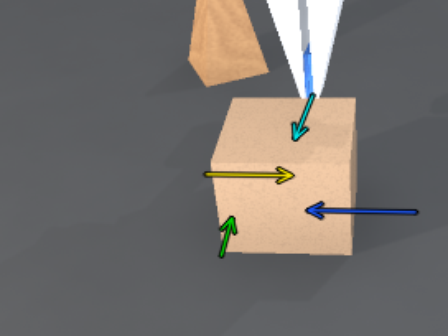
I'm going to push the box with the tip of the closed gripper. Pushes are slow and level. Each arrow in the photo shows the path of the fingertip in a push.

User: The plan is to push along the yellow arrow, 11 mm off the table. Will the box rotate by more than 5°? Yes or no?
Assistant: Yes
